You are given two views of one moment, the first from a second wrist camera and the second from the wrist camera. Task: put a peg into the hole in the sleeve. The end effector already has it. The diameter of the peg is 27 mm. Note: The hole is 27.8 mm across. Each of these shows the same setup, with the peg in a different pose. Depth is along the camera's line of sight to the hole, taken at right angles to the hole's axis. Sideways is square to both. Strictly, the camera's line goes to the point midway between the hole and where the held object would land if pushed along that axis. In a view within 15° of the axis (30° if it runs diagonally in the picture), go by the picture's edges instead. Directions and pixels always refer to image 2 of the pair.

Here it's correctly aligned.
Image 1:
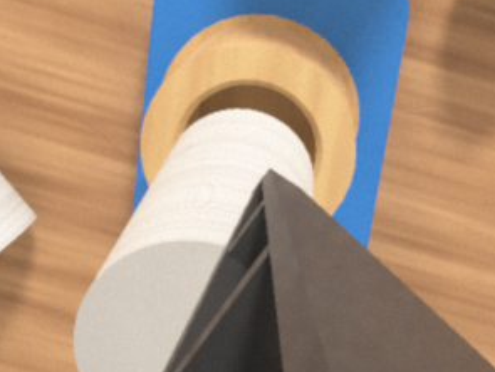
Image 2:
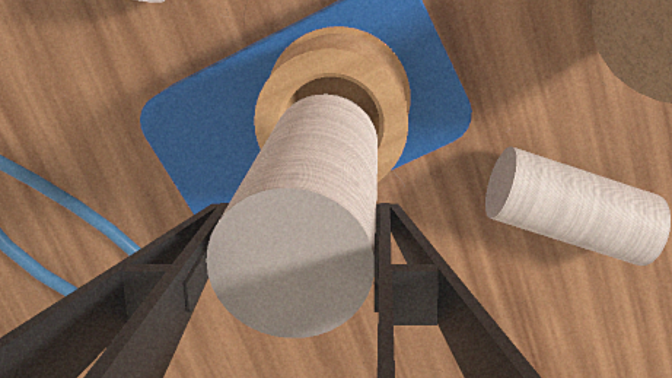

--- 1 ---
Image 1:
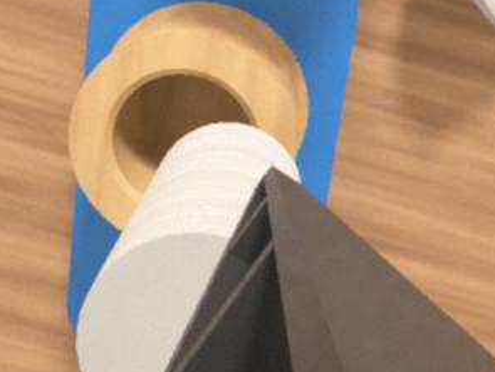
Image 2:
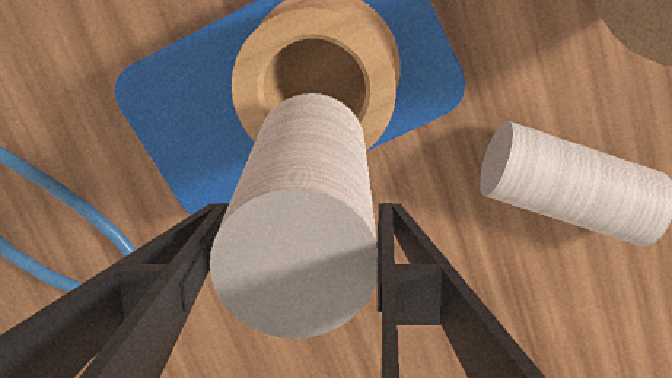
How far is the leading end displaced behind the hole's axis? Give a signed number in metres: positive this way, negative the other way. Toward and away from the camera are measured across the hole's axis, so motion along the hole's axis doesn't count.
0.0107
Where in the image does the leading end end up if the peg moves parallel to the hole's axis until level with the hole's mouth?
(316, 132)
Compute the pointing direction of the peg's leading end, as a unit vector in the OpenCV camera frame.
[-0.07, -0.27, 0.96]
